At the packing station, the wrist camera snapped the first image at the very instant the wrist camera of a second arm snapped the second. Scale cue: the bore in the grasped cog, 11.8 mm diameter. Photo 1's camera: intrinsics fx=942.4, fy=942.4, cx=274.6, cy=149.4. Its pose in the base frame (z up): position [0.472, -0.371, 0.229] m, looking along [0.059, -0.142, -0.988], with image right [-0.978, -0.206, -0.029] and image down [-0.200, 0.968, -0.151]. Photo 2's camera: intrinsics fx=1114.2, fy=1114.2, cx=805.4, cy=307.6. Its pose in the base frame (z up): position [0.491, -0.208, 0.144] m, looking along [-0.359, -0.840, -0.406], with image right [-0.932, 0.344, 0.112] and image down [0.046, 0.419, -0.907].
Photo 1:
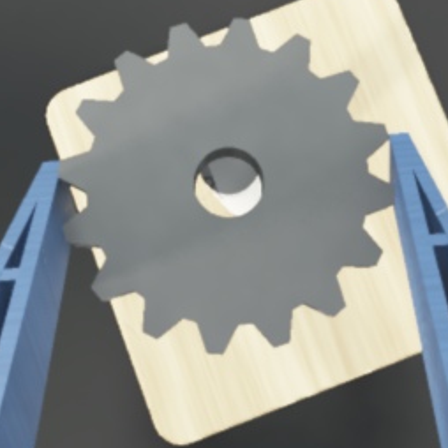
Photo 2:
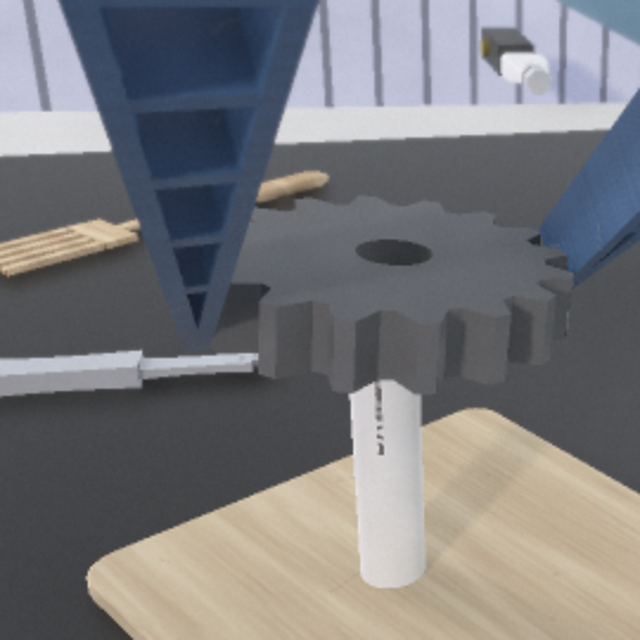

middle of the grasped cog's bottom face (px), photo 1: (228, 189)
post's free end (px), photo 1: (229, 164)
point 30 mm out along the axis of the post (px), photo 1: (214, 137)
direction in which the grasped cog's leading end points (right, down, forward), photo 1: [-0.06, 0.16, 0.99]
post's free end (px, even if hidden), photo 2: (382, 332)
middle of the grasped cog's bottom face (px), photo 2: (391, 315)
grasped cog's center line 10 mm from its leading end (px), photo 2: (394, 259)
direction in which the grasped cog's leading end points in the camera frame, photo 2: [-0.18, 0.92, 0.36]
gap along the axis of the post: 0.0057 m
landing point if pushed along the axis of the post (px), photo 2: (392, 346)
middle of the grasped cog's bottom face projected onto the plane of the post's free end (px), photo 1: (230, 192)
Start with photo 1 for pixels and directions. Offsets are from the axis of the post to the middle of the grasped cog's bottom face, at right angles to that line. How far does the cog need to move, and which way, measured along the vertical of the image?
5.4 mm toward the top
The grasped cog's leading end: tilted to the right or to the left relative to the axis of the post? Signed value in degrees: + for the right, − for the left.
-5
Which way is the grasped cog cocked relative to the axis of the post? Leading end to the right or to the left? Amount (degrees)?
left, 5°
